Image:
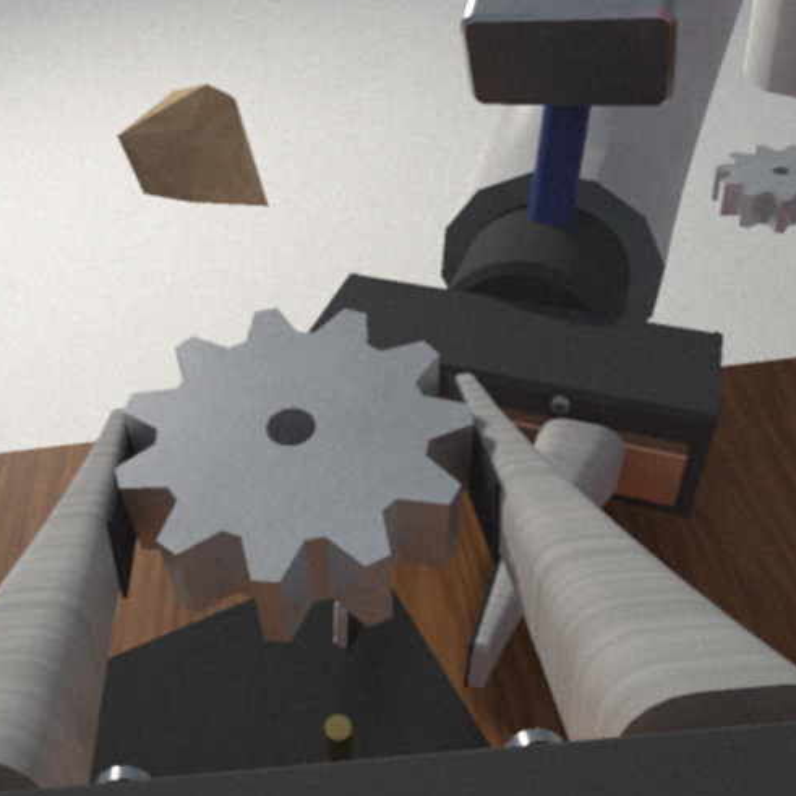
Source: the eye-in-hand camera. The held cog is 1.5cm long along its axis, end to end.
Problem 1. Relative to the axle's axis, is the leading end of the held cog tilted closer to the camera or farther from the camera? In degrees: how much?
farther, 1 degree

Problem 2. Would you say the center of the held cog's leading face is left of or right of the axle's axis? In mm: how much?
left, 2.3 mm

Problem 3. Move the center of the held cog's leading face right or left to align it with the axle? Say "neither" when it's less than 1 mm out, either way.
right

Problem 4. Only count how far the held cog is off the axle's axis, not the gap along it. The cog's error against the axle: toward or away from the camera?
Away

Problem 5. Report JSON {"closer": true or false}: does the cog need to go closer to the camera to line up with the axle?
{"closer": true}

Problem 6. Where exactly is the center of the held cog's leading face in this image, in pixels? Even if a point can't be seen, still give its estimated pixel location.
(299, 491)

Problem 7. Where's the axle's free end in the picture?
(338, 727)

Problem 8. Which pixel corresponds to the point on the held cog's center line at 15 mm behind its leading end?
(290, 427)

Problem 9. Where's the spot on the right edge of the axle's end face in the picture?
(351, 726)

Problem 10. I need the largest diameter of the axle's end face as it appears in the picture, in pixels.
26 px

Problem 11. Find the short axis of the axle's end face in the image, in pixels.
25 px

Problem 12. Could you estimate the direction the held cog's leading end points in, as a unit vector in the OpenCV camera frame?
[0.11, 0.68, 0.73]

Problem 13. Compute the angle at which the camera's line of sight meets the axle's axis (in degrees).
25 degrees

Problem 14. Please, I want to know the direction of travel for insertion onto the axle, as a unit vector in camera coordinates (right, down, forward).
[0.09, 0.70, 0.71]

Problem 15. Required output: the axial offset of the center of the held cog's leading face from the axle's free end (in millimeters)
68.9 mm

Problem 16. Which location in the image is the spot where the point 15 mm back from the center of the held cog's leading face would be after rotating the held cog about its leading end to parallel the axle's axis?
(292, 425)

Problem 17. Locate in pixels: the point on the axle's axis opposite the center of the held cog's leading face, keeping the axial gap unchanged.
(318, 516)

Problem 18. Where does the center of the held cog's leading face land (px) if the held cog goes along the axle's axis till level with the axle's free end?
(323, 704)

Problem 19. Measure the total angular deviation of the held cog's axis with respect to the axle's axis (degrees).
2 degrees
